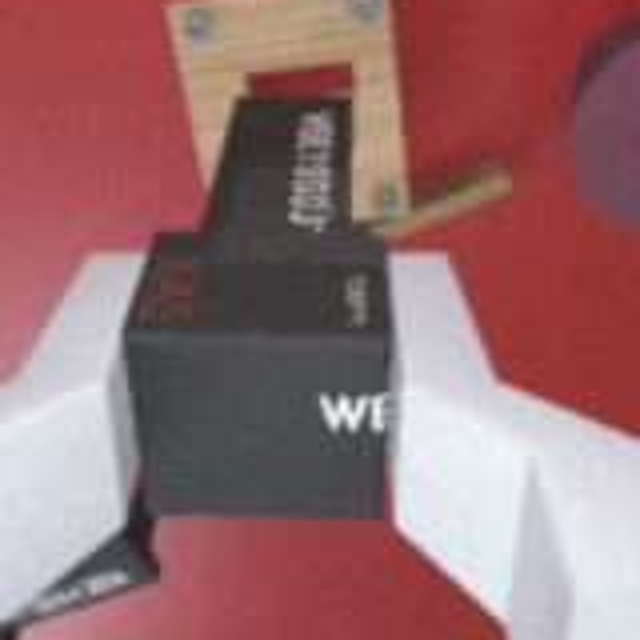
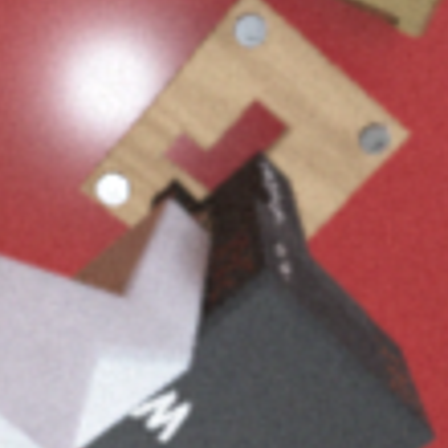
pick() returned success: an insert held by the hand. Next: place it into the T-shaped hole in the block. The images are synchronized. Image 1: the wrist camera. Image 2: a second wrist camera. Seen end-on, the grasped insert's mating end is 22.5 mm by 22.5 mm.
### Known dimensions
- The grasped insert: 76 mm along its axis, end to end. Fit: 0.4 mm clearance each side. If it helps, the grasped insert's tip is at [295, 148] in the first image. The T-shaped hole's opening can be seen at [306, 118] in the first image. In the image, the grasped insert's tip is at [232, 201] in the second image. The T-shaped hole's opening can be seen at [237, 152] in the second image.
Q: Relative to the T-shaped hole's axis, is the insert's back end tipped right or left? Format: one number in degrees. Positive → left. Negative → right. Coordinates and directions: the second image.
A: -2.9
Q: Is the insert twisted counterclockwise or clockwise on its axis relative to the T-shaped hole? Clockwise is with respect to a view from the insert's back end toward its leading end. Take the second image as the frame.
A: clockwise
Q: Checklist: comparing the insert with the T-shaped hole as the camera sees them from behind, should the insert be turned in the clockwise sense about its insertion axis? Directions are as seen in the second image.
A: No
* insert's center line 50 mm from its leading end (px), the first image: [275, 305]
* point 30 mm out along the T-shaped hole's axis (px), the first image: [302, 180]
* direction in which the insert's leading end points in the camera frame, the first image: [0.03, -0.52, 0.85]
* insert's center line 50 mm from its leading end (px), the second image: [244, 330]
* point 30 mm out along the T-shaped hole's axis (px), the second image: [234, 208]
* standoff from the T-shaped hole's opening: 21 mm
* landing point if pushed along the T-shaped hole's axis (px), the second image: [234, 164]
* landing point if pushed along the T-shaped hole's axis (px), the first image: [298, 108]
